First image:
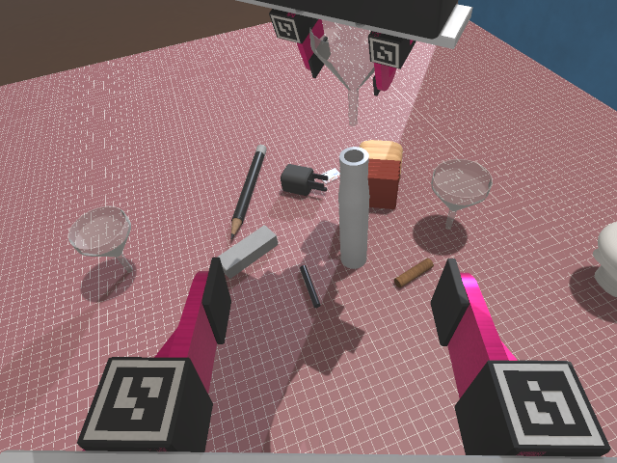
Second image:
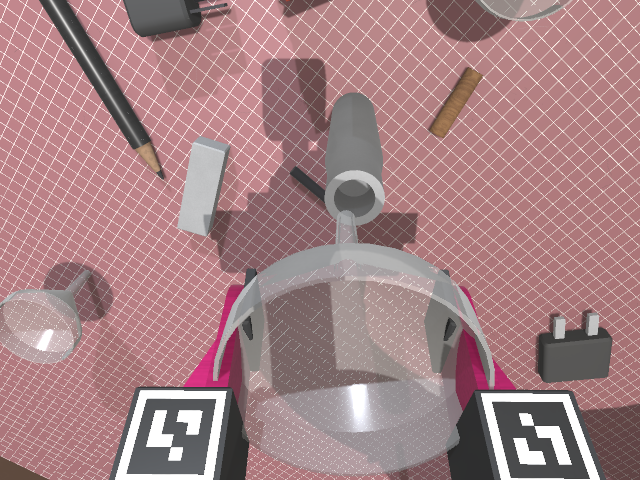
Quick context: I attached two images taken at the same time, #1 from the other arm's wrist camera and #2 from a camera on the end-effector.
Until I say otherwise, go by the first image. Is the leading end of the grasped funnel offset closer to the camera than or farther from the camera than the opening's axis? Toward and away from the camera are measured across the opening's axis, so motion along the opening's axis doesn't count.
farther
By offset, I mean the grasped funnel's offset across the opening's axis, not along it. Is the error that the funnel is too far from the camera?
Yes
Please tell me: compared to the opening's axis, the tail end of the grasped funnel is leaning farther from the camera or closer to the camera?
closer
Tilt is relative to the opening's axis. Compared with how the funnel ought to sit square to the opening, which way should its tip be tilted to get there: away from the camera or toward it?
Toward it
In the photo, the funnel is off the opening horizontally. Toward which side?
The left side
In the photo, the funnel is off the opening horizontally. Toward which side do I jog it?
The right side
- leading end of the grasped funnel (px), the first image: (352,123)
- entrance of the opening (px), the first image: (354,155)
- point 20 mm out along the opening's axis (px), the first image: (354,133)
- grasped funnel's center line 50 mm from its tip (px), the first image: (353,53)
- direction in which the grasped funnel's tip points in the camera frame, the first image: [0.08, 0.61, 0.79]
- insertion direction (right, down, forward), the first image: [0.09, 0.64, 0.76]
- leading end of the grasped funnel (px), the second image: (345,218)
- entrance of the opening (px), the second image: (354,198)
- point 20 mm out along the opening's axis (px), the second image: (354,223)
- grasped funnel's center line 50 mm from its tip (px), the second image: (349,327)
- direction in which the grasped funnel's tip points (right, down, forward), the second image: [0.04, -0.50, 0.87]
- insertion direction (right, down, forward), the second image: [0.06, -0.47, 0.88]
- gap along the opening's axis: 24.2 mm
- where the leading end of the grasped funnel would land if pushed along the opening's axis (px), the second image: (346,188)
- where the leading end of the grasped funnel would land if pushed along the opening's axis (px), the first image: (352,151)
